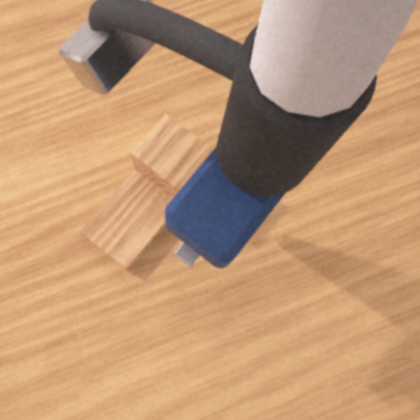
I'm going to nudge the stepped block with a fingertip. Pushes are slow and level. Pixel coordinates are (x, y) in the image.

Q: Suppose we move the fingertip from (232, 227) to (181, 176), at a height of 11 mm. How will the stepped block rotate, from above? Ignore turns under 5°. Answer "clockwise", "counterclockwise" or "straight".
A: counterclockwise
